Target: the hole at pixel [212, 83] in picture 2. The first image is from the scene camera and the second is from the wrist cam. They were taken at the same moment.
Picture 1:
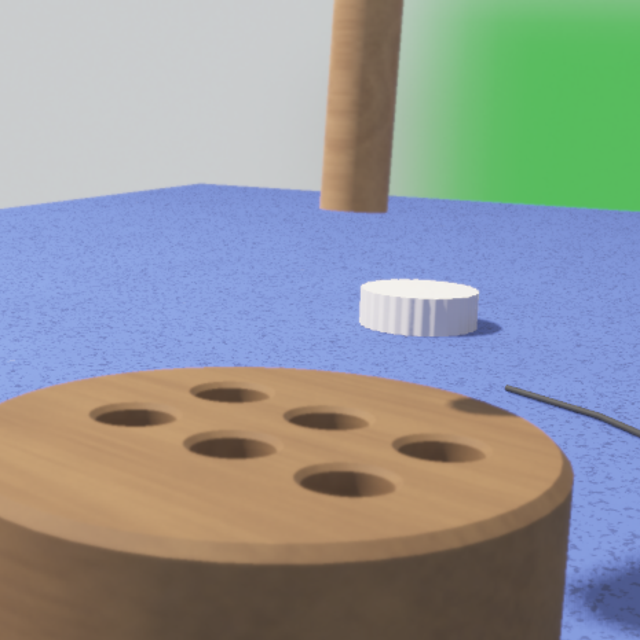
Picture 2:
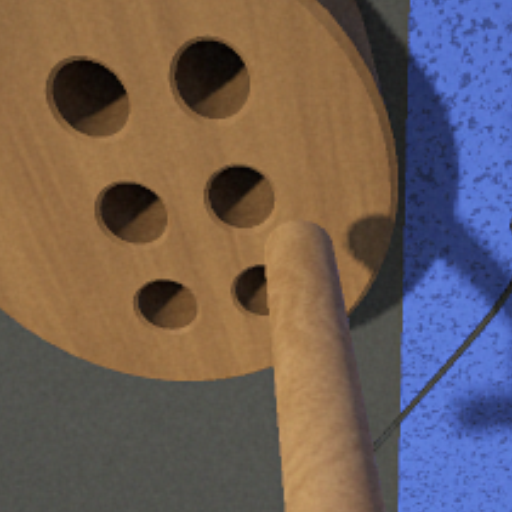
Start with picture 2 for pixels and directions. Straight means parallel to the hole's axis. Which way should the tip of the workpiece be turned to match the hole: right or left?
Right
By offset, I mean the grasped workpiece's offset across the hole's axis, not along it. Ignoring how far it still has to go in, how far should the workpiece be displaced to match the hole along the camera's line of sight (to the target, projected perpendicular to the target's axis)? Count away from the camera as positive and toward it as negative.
-12.9 mm
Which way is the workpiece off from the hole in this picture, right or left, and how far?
Right, 15.8 mm
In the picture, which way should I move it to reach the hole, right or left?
left
